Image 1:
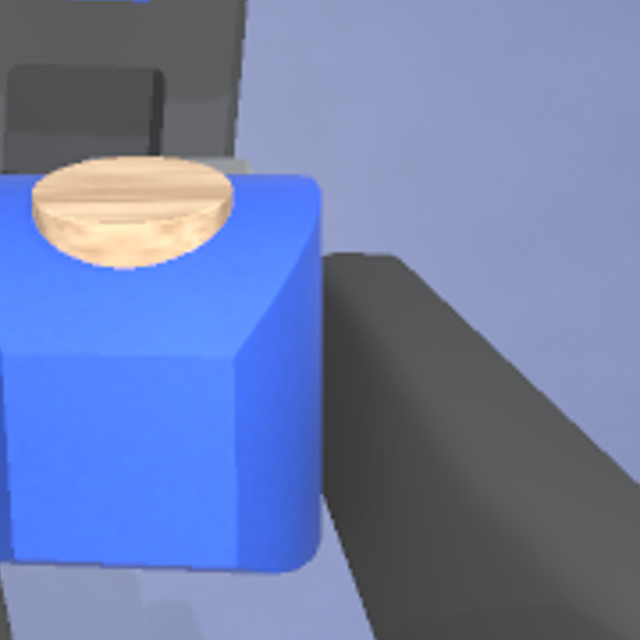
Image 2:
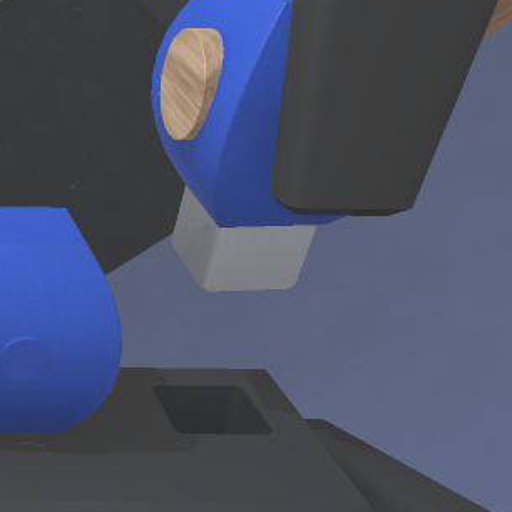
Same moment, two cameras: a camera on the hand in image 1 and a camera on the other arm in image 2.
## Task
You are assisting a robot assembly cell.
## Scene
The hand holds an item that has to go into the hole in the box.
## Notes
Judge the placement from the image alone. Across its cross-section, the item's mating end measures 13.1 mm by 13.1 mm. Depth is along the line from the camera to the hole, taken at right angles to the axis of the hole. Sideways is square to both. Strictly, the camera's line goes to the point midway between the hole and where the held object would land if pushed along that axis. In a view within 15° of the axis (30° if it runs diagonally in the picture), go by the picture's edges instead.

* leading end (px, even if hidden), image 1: [168, 235]
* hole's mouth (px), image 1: [82, 141]
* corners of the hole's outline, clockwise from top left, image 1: [7, 63], [167, 68], [156, 217], [0, 211]
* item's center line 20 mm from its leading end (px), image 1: [145, 342]
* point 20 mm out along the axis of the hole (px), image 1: [97, 225]
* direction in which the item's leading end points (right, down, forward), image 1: [0.20, -0.35, 0.92]
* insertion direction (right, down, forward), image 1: [0.03, -0.35, 0.94]
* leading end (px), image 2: [230, 265]
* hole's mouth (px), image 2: [210, 408]
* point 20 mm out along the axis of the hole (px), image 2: [239, 279]
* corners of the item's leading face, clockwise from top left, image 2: [171, 243], [254, 240], [293, 288], [203, 291]
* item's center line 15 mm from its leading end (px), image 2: [261, 164]
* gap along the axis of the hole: 19.8 mm
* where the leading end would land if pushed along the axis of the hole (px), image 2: [202, 389]
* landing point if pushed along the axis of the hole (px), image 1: [145, 150]
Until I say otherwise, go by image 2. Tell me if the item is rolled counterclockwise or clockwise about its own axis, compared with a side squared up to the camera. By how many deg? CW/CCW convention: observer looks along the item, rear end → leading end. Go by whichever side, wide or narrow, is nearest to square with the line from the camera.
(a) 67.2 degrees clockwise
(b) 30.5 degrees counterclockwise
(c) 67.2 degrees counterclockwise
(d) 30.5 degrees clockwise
b
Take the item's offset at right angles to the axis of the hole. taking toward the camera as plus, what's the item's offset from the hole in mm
-5.3 mm
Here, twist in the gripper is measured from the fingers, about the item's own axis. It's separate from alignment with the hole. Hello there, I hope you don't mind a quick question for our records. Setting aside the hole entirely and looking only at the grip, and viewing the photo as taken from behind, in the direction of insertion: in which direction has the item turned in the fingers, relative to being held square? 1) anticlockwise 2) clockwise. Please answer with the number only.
1
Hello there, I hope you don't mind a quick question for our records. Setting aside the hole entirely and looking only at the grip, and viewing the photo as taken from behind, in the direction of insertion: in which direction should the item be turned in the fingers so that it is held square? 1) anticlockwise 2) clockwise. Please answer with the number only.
2
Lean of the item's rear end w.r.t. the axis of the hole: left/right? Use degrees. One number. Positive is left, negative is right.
-4.3
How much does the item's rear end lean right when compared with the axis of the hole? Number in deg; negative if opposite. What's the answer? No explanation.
+4.3
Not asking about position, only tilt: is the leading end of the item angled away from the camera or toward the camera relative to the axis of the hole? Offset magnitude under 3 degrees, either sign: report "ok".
away
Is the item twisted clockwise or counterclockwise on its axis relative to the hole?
counterclockwise
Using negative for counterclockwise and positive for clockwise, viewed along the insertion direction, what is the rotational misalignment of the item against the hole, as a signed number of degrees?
-5.7°
